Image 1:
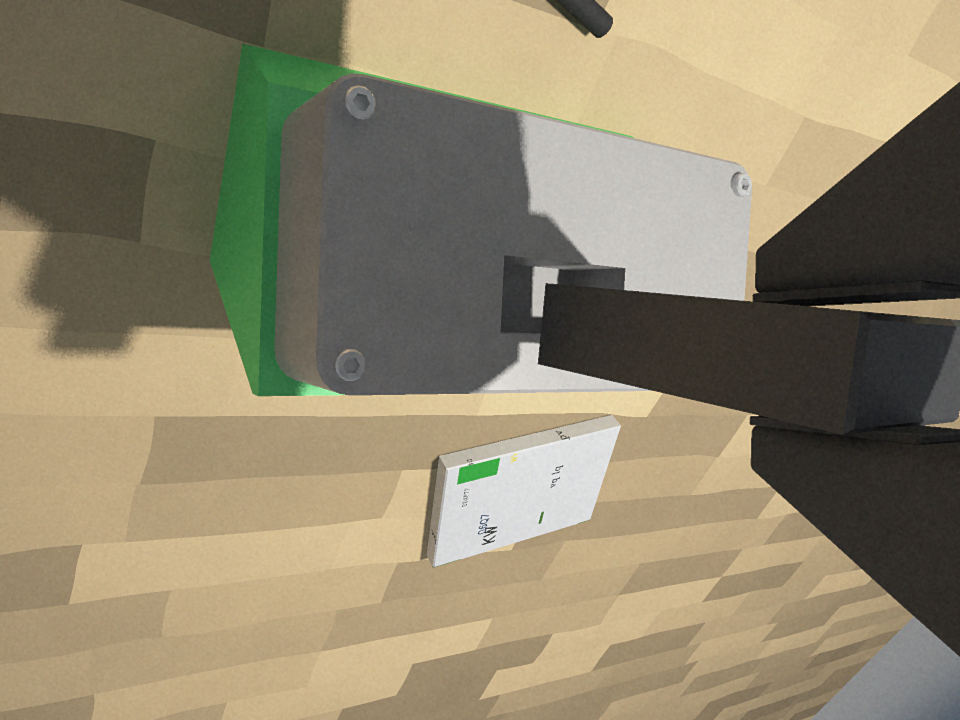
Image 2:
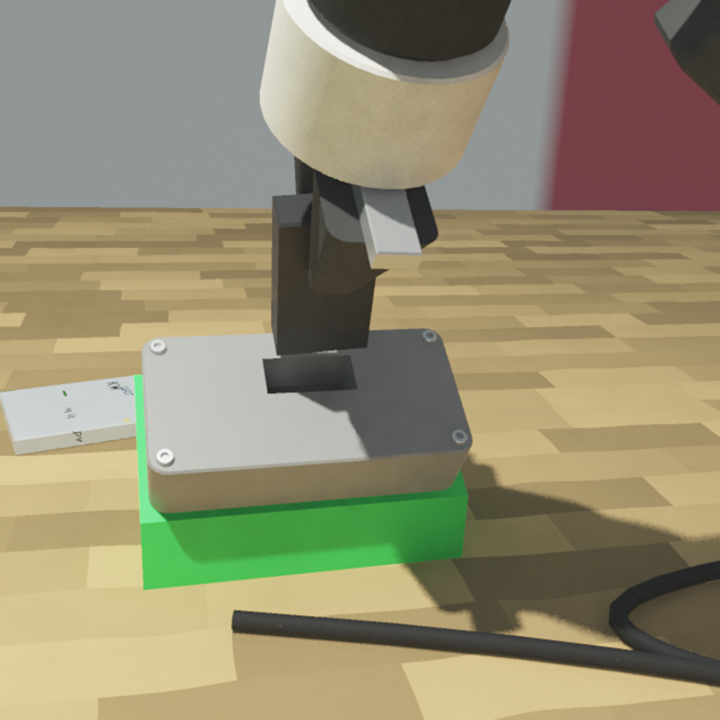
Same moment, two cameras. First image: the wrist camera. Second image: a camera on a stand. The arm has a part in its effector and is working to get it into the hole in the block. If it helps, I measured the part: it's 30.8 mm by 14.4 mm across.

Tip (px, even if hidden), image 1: [600, 326]
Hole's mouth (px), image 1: [566, 299]
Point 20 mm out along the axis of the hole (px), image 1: [634, 299]
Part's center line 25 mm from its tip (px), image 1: [710, 342]
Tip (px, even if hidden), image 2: [318, 337]
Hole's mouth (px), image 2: [309, 374]
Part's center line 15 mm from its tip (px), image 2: [320, 306]
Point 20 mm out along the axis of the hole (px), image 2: [317, 337]
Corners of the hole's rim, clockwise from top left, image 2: [262, 358], [350, 354], [357, 389], [267, 394]
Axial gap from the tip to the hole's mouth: 13.4 mm
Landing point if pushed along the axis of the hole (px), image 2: [313, 362]
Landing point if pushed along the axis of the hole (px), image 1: [556, 323]
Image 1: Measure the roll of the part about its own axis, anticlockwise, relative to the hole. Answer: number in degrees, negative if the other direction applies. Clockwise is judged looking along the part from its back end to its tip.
0
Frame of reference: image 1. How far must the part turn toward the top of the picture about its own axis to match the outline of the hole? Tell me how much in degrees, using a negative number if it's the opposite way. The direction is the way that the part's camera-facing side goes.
0
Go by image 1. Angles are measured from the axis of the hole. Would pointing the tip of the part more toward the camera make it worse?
Yes
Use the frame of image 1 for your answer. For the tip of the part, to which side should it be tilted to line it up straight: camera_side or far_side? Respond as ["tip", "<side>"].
["tip", "far_side"]
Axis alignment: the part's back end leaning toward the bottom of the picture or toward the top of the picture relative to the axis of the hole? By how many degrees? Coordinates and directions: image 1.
4° down
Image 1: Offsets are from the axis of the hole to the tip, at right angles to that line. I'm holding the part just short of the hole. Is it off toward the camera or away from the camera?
It's off toward the camera.
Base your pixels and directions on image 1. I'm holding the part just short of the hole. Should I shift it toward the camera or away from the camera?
I should shift it away from the camera.
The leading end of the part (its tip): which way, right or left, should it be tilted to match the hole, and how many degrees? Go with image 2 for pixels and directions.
Left, 5°
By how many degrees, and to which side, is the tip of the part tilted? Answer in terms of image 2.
5° to the right
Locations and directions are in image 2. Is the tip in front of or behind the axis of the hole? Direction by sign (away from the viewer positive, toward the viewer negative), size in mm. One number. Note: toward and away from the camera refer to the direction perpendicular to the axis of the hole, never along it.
5.6
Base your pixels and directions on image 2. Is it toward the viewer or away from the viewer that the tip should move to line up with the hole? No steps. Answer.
Toward
